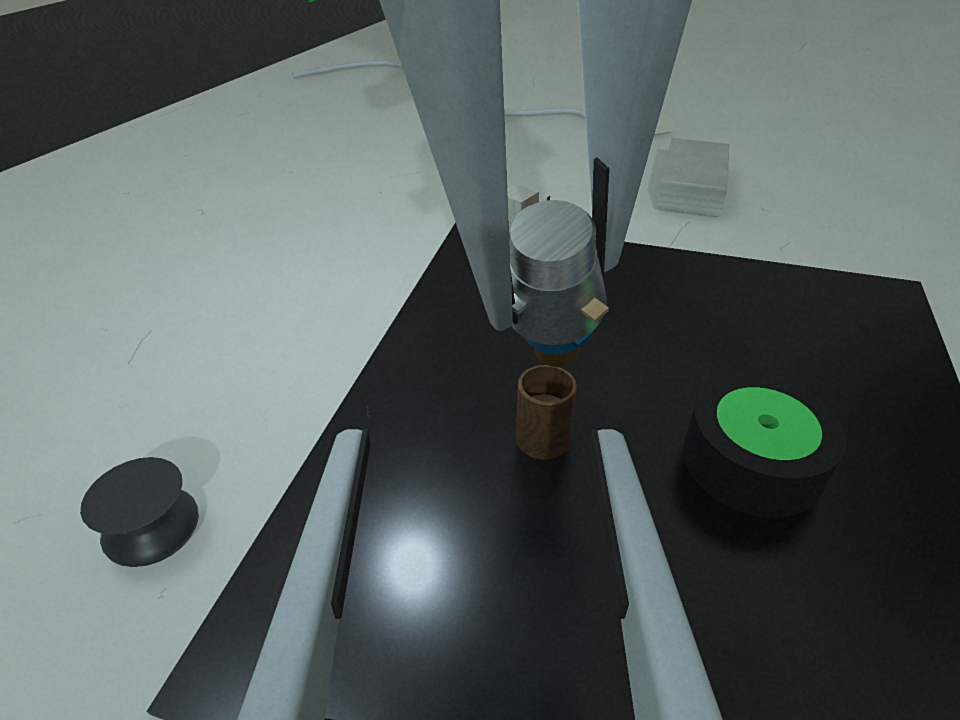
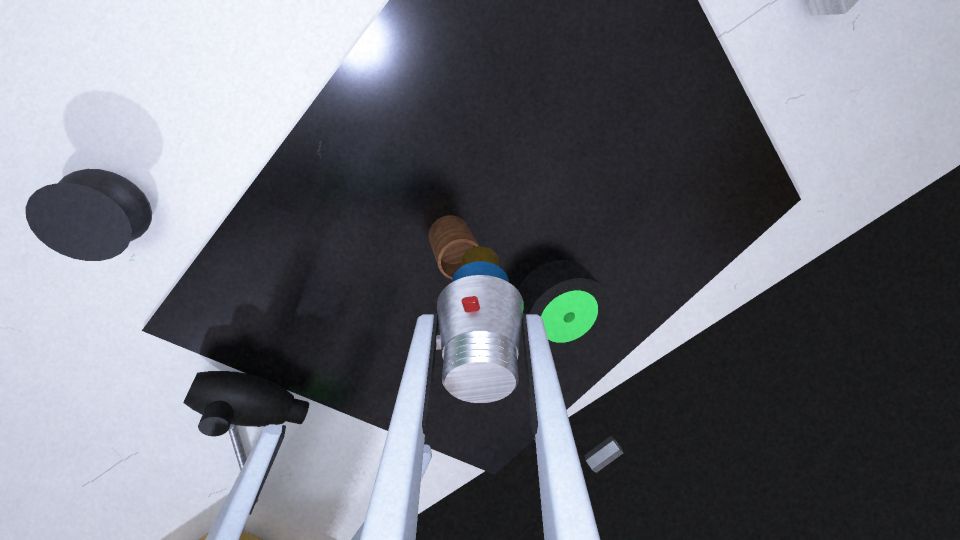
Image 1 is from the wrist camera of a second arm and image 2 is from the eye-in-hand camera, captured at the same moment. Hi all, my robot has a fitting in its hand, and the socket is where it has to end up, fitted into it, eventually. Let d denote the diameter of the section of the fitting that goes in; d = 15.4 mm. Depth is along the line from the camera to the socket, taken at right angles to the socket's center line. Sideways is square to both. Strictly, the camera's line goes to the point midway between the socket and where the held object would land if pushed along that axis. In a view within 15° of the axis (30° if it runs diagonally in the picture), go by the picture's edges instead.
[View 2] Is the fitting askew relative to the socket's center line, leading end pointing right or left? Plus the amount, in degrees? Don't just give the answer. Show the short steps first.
Leading end at (480, 260)
50 mm back along its center line: (480, 360)
If it were straight, that would be at (520, 334)
The difference has a component of 48.2 px left
At about 3.2 px/mm, that's 48.2 / 3.2 = 15.1 mm
Its tail end leans asin(15.1 / 50) = 18° that way, so its leading end points right
So: Right, 18°
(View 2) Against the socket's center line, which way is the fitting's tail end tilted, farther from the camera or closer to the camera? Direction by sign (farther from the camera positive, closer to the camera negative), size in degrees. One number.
+6
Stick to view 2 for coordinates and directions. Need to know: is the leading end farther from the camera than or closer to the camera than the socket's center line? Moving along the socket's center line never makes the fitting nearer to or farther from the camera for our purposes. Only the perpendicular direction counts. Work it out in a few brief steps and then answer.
View 2: leading end at (480, 260), socket at (460, 260)
View 1: leading end at (557, 348), socket at (547, 383)
Let g be the gap along the axis, d the offset away from view 2's camera, and s the offset to the right in view 2
s ≈ 7.2 mm
In view 2 it looks 3.3 mm out along the axis: 0.5 g + 0.87 d - 0.04 s = 3.3
In view 1 it looks 12.1 mm out along the axis: 0.73 g - 0.36 d + 0.58 s = 12.1
Solving: g = 10.0 mm, d = -1.6 mm
So: Closer
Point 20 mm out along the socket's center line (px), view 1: (551, 338)
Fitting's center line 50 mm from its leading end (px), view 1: (552, 250)
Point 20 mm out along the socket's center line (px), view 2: (471, 283)
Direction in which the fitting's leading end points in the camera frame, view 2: [0.00, -0.66, 0.76]
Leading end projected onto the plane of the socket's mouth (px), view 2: (474, 249)
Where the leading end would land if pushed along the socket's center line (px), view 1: (555, 370)
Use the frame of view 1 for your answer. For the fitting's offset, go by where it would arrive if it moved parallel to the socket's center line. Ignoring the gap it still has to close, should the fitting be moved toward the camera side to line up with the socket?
Yes
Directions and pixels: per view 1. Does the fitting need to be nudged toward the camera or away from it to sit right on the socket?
Toward it
